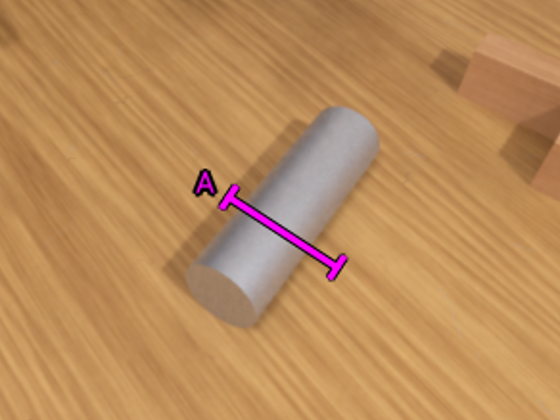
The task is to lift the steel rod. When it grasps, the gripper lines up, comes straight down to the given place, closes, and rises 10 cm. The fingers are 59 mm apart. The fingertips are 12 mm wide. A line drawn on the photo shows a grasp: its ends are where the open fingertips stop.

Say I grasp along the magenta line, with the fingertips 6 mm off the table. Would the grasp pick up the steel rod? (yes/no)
yes
